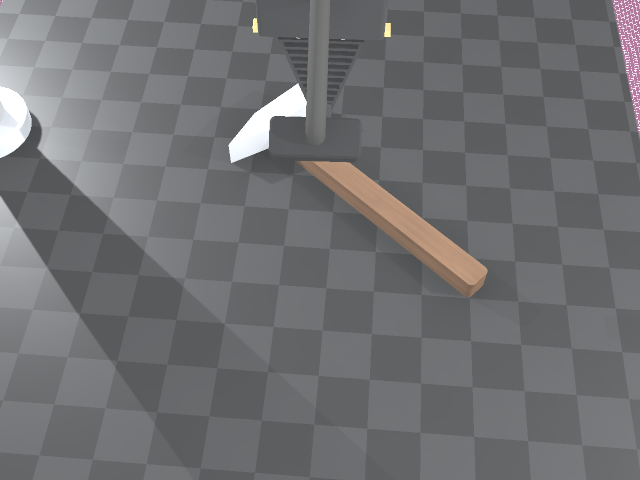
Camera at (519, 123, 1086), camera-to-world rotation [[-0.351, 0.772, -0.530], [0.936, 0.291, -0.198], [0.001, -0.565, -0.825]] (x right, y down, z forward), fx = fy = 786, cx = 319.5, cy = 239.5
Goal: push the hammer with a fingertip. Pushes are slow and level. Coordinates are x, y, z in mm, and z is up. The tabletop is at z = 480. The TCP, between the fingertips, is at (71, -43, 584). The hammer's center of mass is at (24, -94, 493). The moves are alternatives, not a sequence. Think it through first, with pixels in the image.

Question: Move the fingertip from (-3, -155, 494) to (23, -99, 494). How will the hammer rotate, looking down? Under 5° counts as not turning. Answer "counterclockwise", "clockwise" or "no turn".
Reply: Center of mass: (289, 131)
Path: (244, 97) to (285, 129)
Looking along the push, its line passes 1 mm right of the center of mass.
That leaves almost no lever to turn it.
Answer: no turn

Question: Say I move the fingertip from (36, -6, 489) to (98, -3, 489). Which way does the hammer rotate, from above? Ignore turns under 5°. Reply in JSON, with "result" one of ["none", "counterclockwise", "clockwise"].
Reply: Center of mass: (289, 131)
Path: (368, 166) to (351, 214)
Looking along the push, its line passes 87 mm left of the center of mass.
Pushing on the left turns it clockwise.
Answer: {"result": "clockwise"}
